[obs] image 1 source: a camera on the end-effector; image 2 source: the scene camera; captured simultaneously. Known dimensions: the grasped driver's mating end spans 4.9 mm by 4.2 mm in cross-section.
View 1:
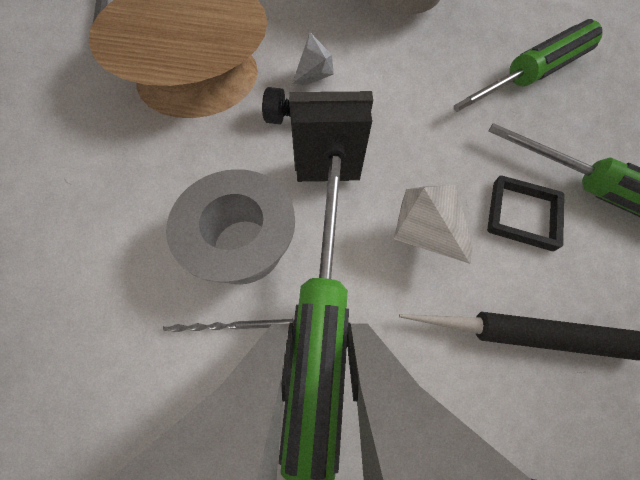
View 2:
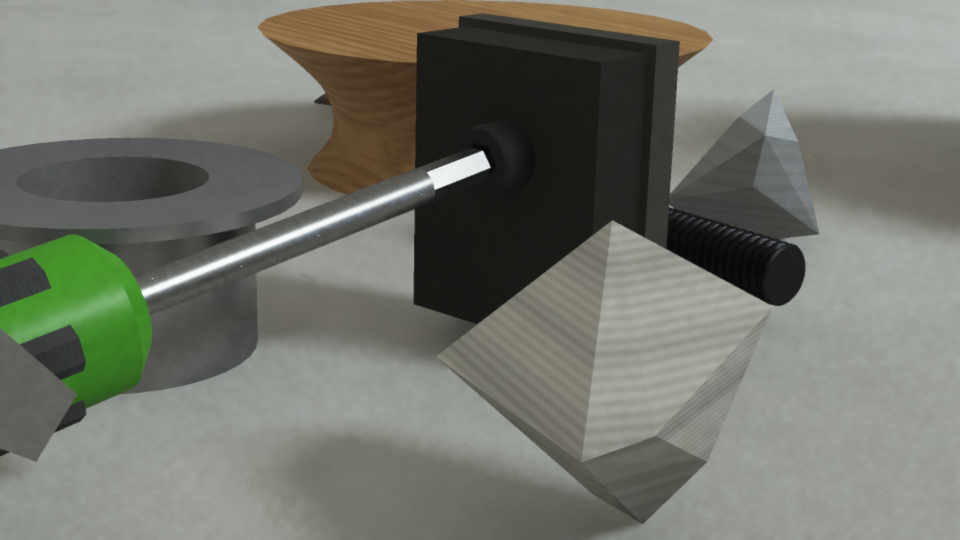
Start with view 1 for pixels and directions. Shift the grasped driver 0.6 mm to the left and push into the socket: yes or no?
No. Swing the grasped driver's rear end 8.2 deg to the right and 8.6 deg nearer to the camera, pivoting on its tip. Then make that move, and guide it straight in.
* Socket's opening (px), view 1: (334, 157)
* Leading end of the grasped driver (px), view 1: (335, 158)
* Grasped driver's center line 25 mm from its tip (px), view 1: (330, 211)
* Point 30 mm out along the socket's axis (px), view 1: (338, 216)
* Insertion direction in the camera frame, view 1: [-0.04, -0.90, 0.43]
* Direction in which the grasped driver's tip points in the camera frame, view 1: [0.09, -0.96, 0.28]
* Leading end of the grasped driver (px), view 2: (479, 163)
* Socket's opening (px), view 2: (479, 162)
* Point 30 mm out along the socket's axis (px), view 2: (315, 201)
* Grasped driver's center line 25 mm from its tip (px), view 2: (330, 222)
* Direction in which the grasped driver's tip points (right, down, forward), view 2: [0.74, -0.33, 0.58]
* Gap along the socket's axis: 0.6 mm
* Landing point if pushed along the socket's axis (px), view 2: (482, 162)
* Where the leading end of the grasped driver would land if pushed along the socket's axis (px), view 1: (335, 157)
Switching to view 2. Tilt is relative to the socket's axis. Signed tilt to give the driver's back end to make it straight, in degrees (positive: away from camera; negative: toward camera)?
-10.0°
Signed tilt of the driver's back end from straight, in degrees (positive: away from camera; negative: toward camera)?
+10.0°
